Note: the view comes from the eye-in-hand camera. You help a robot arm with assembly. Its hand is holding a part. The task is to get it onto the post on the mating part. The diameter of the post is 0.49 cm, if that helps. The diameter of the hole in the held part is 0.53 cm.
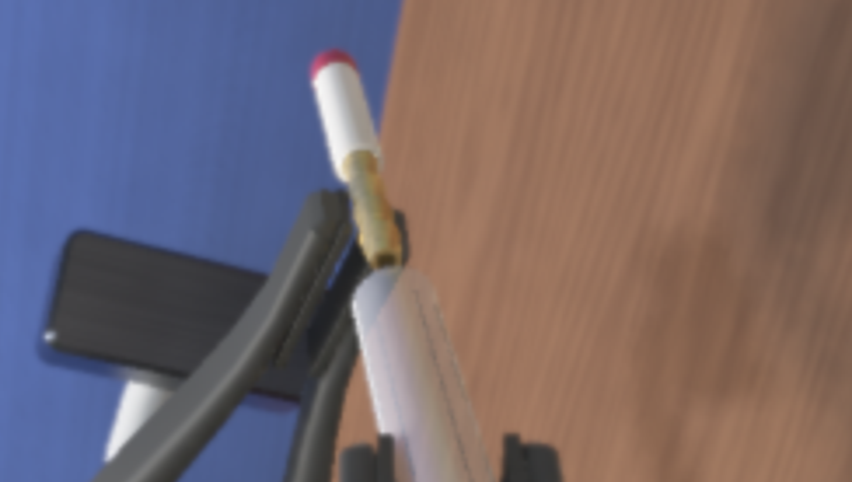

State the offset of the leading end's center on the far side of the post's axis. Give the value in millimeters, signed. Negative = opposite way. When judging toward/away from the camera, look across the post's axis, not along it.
-2.1

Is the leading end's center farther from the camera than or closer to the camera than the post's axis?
Closer
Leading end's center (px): [394, 300]
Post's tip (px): [386, 261]
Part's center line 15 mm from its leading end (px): [415, 380]
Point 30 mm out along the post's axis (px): [428, 418]
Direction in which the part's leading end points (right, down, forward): [-0.15, -0.59, 0.79]
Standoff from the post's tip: 11.1 mm
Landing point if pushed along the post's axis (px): [380, 248]
